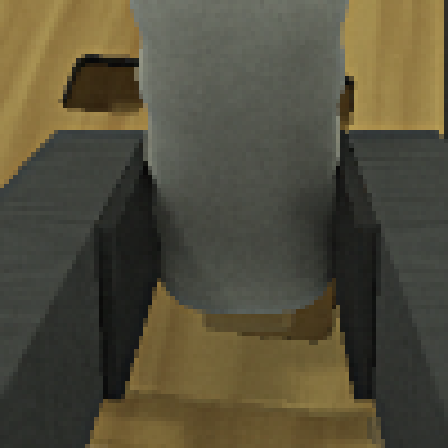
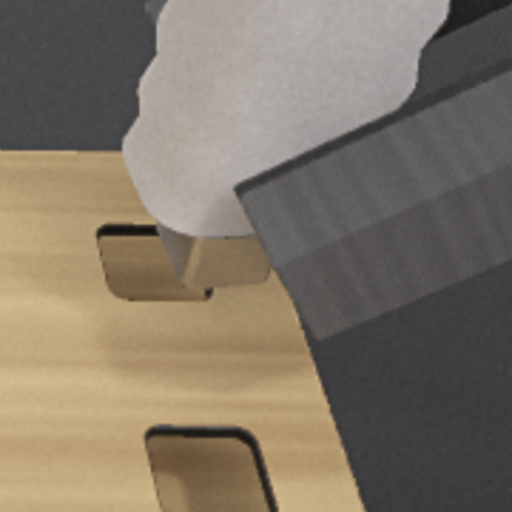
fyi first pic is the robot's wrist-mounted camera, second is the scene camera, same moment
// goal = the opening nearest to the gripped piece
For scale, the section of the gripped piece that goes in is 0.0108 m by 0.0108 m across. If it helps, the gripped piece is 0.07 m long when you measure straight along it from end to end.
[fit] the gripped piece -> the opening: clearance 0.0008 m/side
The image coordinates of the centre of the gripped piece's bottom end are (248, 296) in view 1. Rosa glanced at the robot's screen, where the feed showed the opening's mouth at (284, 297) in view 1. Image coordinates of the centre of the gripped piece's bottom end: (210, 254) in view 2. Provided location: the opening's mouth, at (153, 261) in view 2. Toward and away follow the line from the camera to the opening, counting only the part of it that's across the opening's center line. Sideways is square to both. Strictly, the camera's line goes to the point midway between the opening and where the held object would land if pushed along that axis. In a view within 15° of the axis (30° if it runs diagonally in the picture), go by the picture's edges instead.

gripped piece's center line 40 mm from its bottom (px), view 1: (242, 42)
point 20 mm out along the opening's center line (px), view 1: (286, 192)
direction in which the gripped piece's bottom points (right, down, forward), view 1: [0.00, 0.74, 0.68]
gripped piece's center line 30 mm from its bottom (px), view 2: (278, 66)
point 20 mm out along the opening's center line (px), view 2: (190, 146)
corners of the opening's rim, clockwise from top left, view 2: (95, 224), (192, 226), (214, 300), (112, 298)
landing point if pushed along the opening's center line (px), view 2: (198, 287)
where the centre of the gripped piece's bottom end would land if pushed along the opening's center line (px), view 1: (248, 324)
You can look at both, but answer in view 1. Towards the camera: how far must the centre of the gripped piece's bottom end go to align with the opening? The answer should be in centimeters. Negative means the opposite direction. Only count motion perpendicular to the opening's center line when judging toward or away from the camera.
-0.43
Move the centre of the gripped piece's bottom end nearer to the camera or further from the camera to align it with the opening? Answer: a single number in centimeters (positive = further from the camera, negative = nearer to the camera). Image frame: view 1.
0.43
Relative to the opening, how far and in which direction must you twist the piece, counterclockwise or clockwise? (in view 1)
Twist it 7° clockwise.
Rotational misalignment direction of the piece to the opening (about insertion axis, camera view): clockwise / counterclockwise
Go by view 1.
counterclockwise
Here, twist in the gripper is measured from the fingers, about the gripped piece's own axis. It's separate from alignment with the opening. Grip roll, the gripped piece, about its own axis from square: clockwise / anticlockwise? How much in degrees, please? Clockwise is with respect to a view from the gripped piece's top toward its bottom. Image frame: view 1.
0°
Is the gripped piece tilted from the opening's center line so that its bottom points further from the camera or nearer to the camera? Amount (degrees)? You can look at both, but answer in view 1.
0°
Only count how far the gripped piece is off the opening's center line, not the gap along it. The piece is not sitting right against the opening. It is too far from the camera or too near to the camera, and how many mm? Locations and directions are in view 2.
Too near to the camera, by 1.6 mm.
